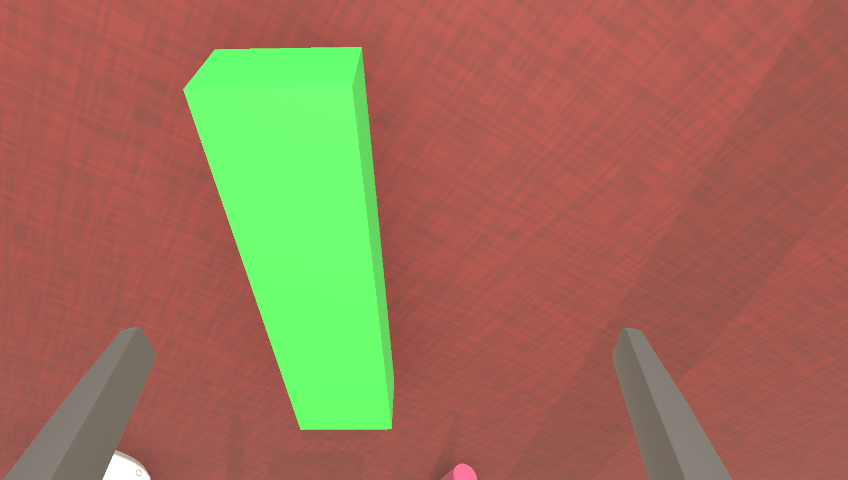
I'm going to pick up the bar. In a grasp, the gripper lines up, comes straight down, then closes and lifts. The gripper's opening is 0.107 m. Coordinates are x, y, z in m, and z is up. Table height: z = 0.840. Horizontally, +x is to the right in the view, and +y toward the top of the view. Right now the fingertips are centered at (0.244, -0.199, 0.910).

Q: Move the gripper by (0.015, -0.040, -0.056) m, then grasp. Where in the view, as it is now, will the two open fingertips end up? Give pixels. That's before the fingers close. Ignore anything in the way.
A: (290, 282) and (587, 282)

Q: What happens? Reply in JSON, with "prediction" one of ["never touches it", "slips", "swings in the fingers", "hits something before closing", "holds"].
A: {"prediction": "hits something before closing"}

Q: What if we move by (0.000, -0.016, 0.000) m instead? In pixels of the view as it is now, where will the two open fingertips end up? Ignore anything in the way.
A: (169, 380) and (599, 380)

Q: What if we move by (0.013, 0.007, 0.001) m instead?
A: (194, 326) and (686, 326)

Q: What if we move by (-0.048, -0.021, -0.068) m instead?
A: (110, 221) and (412, 220)
